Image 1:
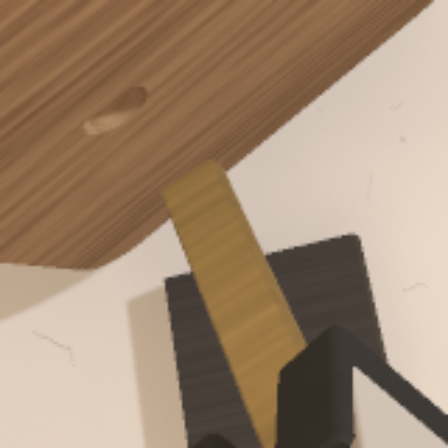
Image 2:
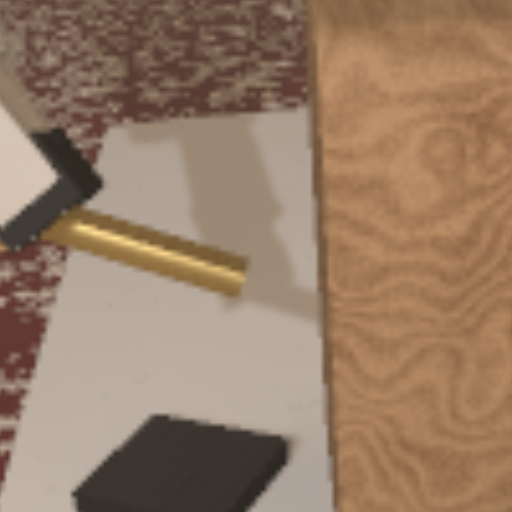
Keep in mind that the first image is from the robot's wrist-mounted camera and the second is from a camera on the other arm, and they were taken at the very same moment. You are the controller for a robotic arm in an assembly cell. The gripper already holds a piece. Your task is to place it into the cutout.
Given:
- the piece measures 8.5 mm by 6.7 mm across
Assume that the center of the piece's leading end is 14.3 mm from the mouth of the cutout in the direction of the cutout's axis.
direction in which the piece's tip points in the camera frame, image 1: [-0.41, -0.60, 0.69]
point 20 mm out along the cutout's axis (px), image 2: (214, 269)
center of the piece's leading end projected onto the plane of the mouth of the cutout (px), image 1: (134, 99)
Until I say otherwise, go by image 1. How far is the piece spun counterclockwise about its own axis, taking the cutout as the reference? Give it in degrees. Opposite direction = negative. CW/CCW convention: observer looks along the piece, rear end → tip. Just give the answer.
-3
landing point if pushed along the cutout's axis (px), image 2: (320, 273)
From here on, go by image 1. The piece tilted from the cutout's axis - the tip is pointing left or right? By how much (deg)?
right, 9 degrees
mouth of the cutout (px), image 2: (319, 262)
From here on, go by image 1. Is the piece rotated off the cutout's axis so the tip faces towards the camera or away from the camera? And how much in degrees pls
away, 19 degrees
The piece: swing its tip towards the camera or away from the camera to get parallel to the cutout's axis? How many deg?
towards, 19 degrees
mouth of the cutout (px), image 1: (115, 110)
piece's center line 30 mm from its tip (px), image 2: (91, 230)
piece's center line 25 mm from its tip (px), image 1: (267, 353)
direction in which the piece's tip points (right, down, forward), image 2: [0.95, 0.29, 0.13]
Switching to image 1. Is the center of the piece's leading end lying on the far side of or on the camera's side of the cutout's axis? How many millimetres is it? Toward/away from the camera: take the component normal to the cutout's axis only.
far side, 0.5 mm
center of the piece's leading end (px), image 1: (193, 183)
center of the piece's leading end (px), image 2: (244, 278)
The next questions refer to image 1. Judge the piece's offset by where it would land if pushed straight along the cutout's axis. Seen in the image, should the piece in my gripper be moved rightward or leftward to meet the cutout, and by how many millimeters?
Leftward, 2.8 mm
